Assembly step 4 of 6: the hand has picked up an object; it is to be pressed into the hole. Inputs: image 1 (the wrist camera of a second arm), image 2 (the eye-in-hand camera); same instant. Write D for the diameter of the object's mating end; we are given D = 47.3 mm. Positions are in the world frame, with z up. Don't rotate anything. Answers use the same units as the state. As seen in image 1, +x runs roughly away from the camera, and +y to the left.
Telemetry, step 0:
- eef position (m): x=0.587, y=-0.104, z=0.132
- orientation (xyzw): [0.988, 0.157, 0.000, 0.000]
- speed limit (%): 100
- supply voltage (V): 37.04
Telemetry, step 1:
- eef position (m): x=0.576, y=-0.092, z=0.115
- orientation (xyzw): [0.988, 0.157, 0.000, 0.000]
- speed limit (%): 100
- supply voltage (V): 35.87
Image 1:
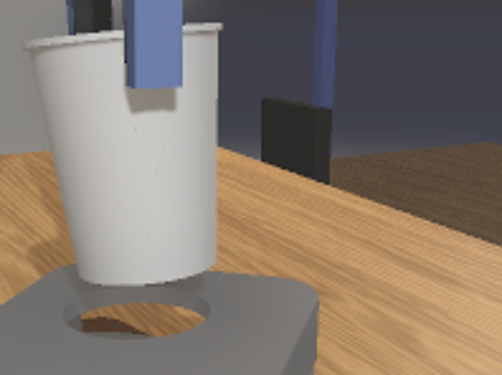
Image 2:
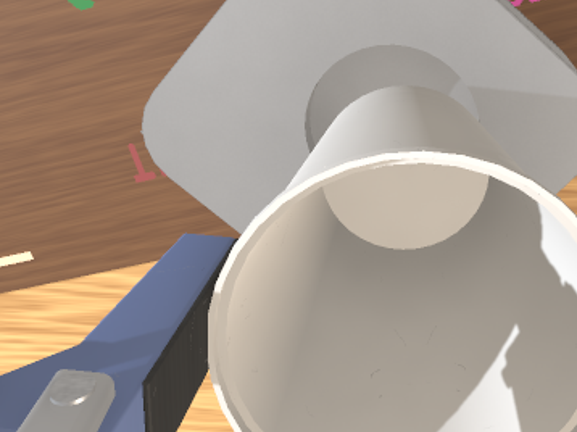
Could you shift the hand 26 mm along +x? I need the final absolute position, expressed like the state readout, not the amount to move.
x=0.602, y=-0.092, z=0.115
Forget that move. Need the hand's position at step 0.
x=0.587, y=-0.104, z=0.132
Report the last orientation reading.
[0.988, 0.157, 0.000, 0.000]
